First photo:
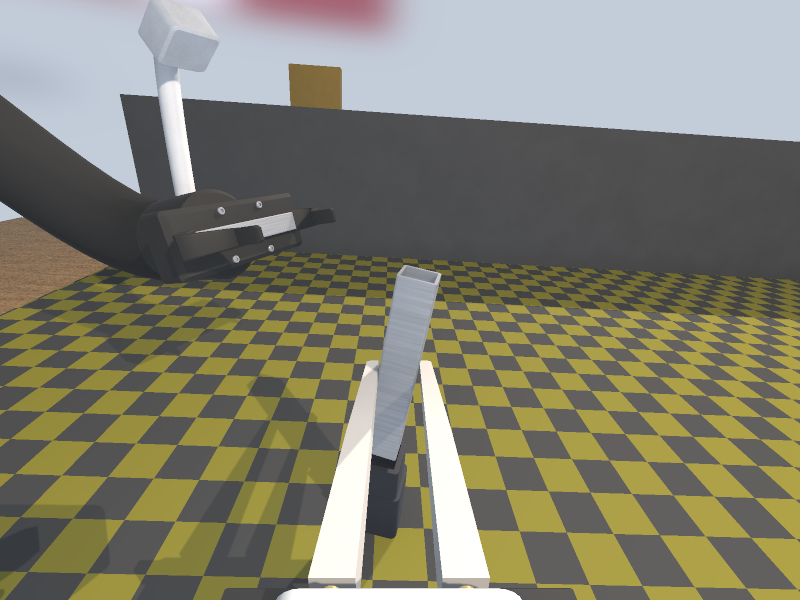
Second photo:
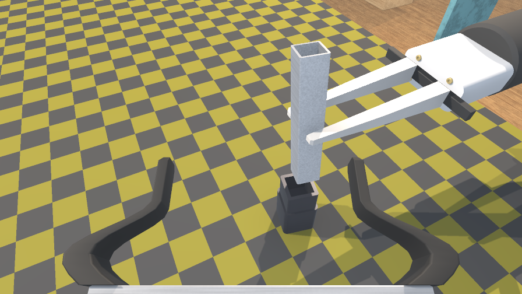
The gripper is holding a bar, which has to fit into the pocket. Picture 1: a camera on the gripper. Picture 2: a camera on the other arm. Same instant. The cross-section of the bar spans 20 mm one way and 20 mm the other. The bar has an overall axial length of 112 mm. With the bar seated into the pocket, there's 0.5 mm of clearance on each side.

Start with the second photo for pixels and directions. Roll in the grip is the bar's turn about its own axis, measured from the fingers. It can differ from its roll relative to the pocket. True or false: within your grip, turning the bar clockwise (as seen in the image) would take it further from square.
True

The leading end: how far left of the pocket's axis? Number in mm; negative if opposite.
-3.4
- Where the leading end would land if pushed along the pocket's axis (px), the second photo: (303, 182)
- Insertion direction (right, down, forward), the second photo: [0.01, 0.68, 0.73]
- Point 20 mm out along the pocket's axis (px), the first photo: (383, 428)

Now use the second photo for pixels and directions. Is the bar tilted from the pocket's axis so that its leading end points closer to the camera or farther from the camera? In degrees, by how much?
Closer, 5°
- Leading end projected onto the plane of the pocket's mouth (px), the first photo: (382, 459)

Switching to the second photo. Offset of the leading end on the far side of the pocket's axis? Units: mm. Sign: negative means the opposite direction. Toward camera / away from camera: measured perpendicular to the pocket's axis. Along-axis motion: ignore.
3.5
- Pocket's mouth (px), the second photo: (299, 184)
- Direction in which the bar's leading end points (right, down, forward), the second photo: [0.06, 0.75, 0.66]
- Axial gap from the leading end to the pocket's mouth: 12.2 mm
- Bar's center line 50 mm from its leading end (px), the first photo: (397, 377)
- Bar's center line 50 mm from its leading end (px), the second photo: (306, 127)
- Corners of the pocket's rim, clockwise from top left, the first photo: (370, 438), (401, 444), (394, 469), (360, 462)

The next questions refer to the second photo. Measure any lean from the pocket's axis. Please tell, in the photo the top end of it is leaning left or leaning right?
left
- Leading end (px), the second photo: (304, 173)
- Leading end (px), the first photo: (383, 444)
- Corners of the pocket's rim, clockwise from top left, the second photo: (284, 177), (306, 173), (314, 192), (291, 196)
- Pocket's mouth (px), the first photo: (381, 453)

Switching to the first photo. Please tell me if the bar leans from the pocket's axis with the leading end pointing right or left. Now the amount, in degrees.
Left, 7°
